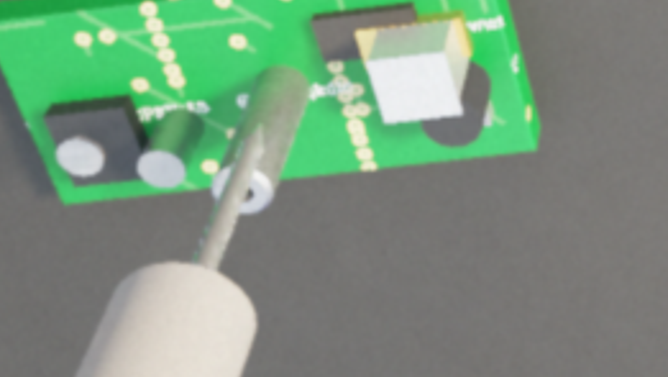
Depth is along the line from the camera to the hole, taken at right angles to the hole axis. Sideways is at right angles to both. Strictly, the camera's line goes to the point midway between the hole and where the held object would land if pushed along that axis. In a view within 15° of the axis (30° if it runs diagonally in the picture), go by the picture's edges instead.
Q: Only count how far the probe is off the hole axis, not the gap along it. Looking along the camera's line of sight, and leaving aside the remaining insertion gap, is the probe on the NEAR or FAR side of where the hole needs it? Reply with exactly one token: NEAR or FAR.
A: NEAR
